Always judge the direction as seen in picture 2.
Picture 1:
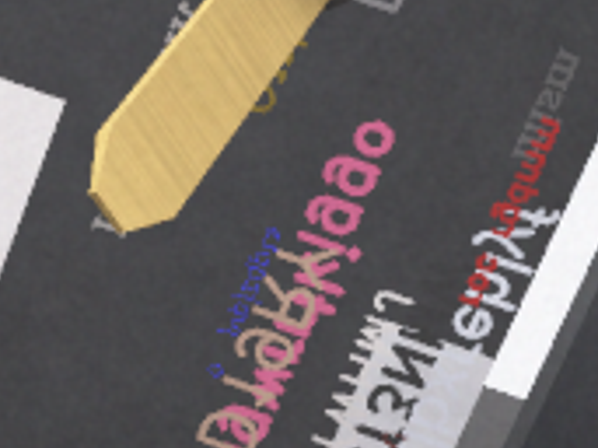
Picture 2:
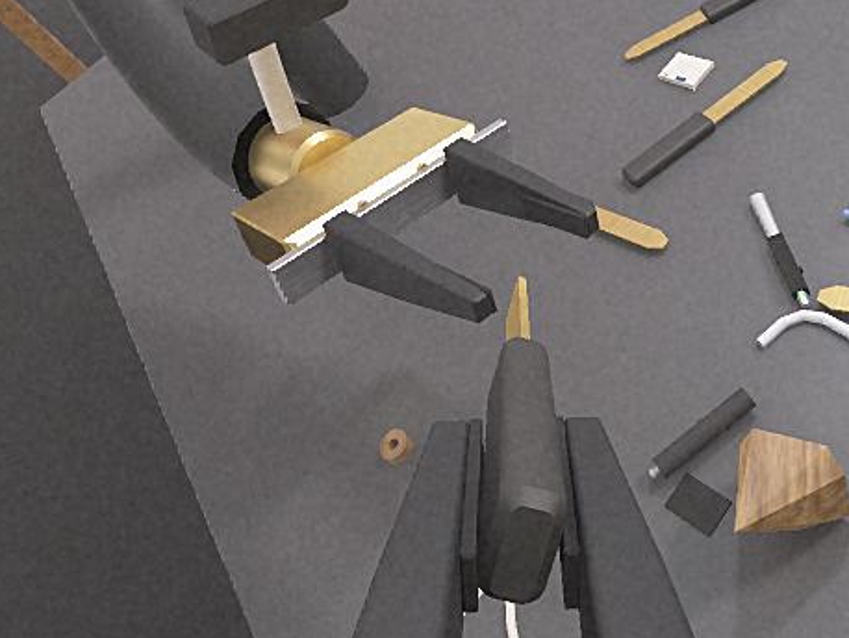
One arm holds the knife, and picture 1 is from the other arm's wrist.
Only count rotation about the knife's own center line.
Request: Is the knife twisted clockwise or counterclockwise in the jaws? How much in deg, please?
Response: 17° clockwise
